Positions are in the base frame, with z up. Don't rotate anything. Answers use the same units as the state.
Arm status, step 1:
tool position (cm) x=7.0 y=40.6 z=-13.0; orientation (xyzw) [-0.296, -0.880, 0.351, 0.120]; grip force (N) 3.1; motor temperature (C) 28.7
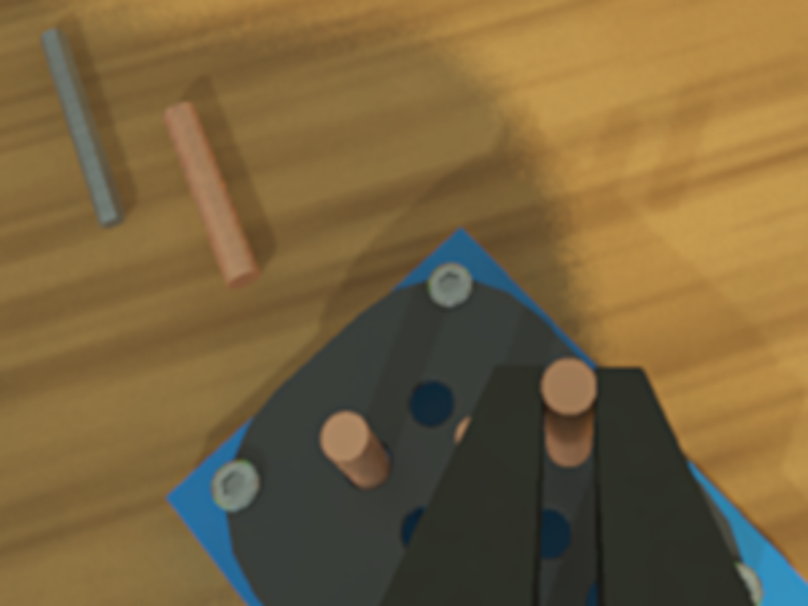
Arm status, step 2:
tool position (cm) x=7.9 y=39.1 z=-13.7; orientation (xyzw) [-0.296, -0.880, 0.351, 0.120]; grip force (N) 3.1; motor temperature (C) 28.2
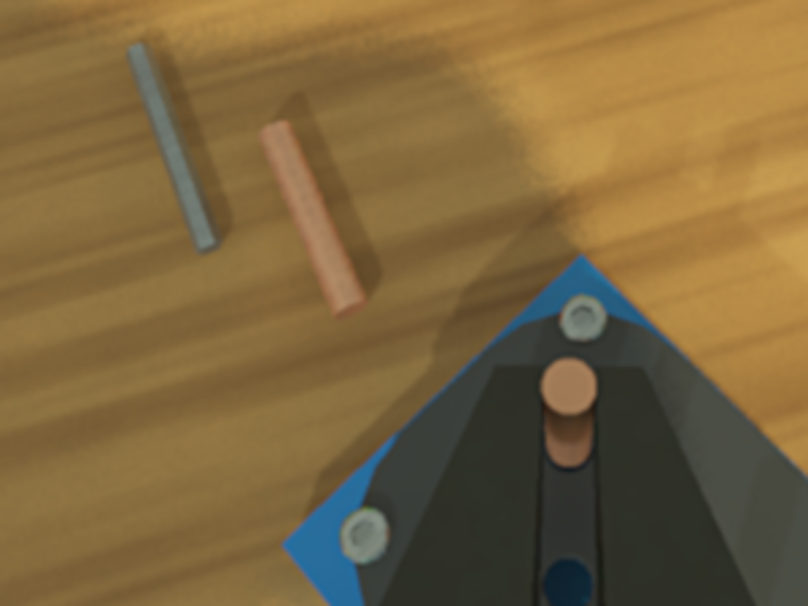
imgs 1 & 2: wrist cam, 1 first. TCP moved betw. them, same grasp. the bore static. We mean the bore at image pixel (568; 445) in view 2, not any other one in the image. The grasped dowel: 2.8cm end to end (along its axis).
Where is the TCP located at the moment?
x=7.9 y=39.1 z=-13.7
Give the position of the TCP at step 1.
x=7.0 y=40.6 z=-13.0
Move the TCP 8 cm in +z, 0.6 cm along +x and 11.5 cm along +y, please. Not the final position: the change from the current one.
x=0.6 y=11.5 z=8.0
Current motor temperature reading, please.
28.2 C
